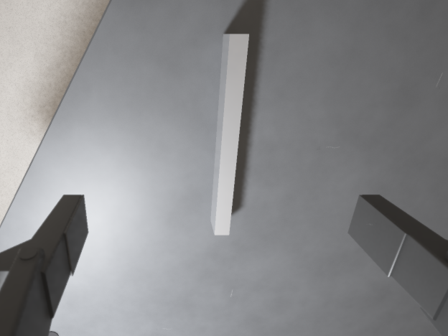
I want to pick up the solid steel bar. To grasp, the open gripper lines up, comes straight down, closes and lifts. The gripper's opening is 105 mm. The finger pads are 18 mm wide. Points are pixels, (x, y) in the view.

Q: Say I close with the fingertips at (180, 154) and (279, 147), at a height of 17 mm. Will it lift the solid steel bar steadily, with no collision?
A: Yes.
